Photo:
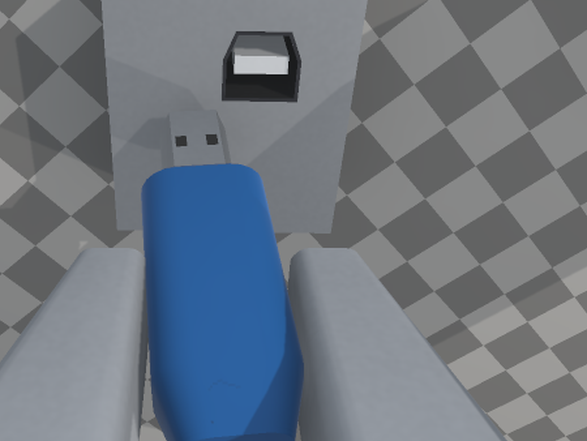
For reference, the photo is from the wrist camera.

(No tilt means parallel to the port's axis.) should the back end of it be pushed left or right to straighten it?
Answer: left
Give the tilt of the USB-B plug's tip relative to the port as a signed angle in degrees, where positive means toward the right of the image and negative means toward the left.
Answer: -5°
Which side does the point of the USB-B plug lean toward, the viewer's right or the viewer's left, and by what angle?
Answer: The viewer's left, 5°
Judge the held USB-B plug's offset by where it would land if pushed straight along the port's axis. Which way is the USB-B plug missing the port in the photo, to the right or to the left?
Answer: It's missing it to the left.
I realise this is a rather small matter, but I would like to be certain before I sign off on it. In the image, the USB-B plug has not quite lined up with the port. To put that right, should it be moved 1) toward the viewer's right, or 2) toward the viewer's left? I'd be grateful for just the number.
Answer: 1
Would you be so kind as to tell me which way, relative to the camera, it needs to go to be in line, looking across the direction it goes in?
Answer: Toward the camera
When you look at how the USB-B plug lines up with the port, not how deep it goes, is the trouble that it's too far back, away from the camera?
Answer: Yes
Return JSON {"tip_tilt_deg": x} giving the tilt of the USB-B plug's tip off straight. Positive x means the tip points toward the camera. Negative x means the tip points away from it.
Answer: {"tip_tilt_deg": 13}
